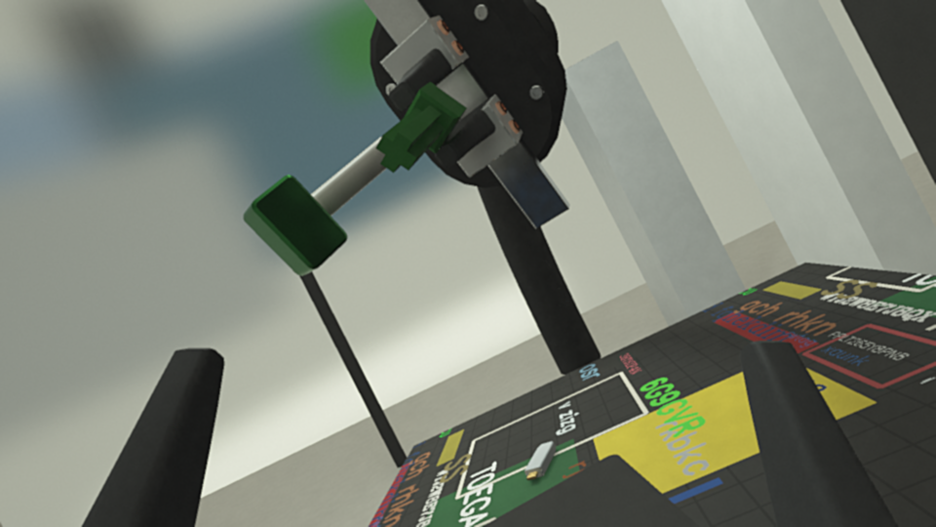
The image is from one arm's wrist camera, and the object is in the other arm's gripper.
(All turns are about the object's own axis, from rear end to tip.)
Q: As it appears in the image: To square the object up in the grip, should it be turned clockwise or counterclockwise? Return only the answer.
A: clockwise
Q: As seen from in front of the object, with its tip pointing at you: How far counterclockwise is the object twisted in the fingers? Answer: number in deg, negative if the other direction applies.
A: 18.9
